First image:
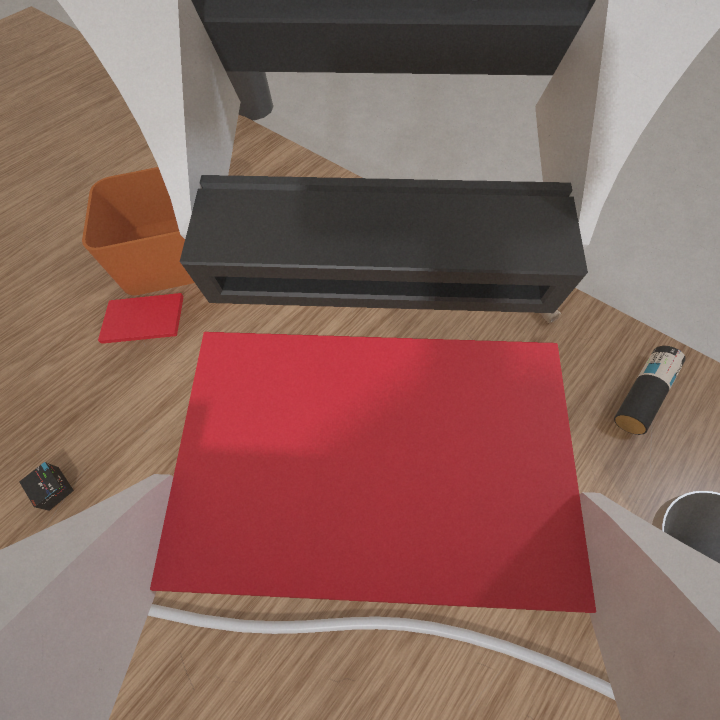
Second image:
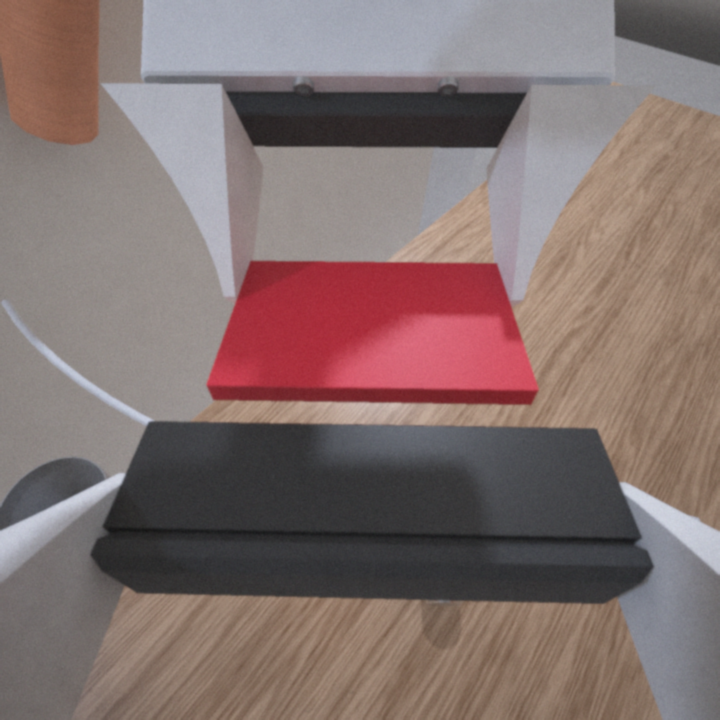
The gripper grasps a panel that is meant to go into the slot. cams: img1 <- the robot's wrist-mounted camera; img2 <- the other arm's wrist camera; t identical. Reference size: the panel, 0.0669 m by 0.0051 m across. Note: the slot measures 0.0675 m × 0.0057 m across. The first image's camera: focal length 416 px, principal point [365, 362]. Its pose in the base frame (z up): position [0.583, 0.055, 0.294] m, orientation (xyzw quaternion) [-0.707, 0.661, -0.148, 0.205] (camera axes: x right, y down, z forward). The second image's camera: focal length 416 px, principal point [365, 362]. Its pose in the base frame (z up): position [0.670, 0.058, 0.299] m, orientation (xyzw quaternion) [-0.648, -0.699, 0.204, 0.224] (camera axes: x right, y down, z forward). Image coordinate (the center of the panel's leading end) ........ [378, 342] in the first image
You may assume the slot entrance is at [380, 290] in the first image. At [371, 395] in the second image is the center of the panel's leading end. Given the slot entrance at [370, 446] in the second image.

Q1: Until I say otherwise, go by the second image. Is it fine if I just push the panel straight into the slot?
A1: Yes. It's lined up and straight, so guide it straight in.
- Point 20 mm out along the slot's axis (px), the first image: [376, 382]
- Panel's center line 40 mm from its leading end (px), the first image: [370, 571]
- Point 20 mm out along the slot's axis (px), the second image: [371, 365]
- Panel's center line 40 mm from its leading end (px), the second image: [372, 277]
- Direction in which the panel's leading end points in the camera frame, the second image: [-0.02, 0.74, -0.67]
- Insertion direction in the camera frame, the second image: [-0.02, 0.74, -0.67]
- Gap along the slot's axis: 11.7 mm
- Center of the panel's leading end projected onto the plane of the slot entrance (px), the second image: [370, 446]
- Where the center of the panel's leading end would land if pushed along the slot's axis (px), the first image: [380, 290]
